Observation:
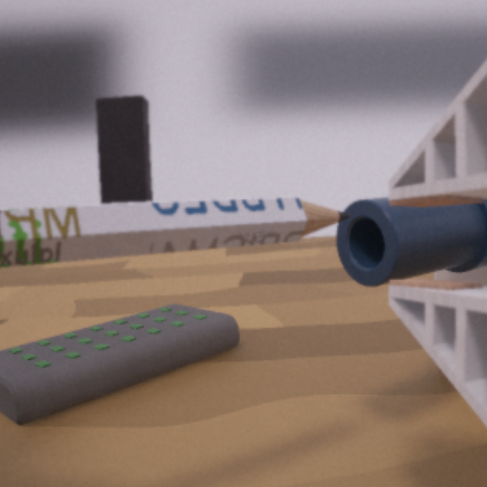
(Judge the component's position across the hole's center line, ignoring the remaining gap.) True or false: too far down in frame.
False

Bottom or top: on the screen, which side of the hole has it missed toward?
top

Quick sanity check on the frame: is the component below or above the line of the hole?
Above

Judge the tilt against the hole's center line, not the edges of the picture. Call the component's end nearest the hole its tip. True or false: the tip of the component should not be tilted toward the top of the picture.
False

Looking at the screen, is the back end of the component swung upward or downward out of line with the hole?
upward

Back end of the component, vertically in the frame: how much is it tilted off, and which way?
3°, up

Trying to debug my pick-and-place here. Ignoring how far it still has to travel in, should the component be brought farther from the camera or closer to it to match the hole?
Farther

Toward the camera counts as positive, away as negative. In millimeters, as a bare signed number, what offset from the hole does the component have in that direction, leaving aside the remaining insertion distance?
5.3

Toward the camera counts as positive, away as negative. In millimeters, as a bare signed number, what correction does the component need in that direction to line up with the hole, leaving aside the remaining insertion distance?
-5.3
